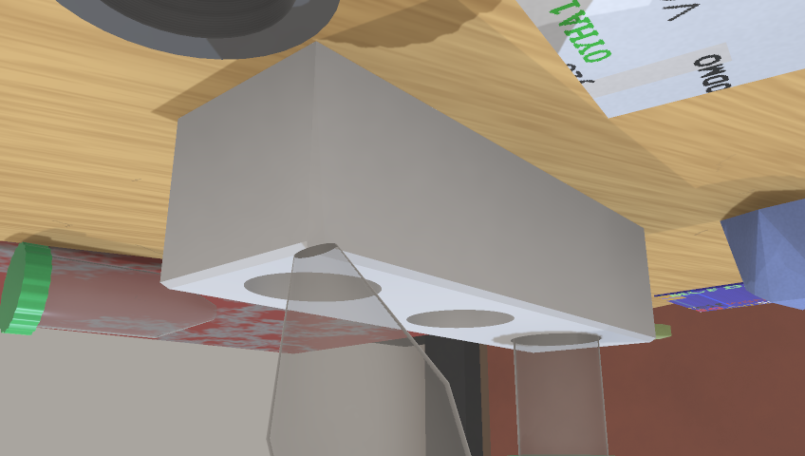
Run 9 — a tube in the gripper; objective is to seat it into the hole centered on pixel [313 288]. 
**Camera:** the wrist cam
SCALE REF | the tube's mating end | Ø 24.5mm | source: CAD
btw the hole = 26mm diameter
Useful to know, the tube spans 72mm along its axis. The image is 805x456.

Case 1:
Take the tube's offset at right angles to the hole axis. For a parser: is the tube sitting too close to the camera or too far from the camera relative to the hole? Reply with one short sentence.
It is too close to the camera.
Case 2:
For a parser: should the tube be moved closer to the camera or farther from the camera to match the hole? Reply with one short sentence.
It should be moved farther from the camera.
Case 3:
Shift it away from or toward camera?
Away
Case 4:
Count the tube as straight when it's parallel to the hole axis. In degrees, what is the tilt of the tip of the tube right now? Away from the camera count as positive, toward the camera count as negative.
-2°
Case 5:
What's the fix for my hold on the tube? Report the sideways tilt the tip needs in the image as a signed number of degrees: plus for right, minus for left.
17°
